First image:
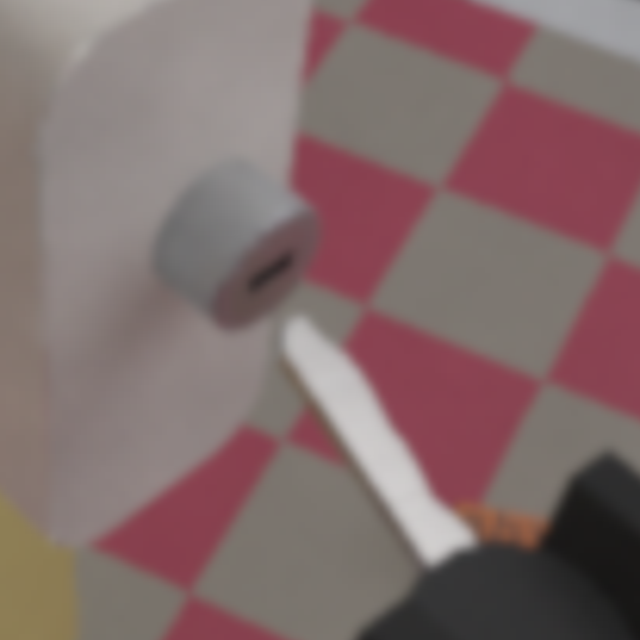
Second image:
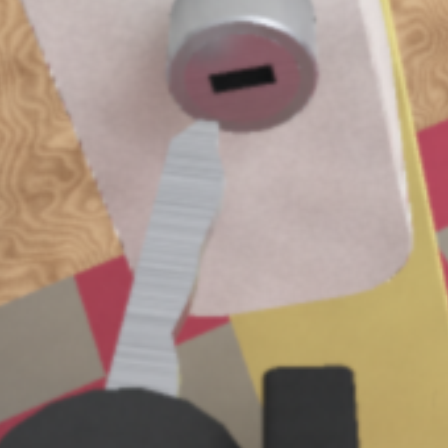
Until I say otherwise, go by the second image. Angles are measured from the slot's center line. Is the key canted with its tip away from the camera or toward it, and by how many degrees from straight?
Tip toward the camera, 12°
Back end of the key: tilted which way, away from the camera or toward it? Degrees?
Away from the camera, 12°
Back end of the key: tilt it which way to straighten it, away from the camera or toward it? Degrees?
Toward the camera, 12°
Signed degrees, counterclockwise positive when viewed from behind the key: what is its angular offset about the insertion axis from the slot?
-12
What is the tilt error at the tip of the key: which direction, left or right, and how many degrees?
Right, 9°
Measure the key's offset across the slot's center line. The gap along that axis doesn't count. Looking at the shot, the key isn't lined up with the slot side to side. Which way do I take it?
Right
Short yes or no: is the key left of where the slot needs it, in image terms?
Yes
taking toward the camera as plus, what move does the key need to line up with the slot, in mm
+1.2 mm
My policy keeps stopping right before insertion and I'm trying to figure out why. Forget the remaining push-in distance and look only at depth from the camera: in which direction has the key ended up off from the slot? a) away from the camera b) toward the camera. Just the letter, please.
a
